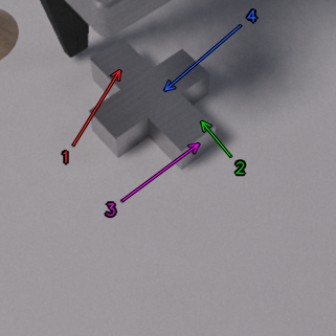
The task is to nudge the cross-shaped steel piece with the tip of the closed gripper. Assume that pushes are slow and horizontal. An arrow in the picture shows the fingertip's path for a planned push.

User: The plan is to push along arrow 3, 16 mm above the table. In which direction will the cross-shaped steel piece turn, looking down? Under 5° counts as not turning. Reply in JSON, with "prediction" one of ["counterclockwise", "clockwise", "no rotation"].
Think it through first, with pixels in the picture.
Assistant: The push goes from (122, 200) to (198, 144).
In the picture, it goes mostly right.
The center of mass is at (151, 102). Projected to the push's height, it's at (150, 97).
The push's line passes below the center of mass.
Pushing right, below the center of mass, turns it counterclockwise.
Answer: {"prediction": "counterclockwise"}
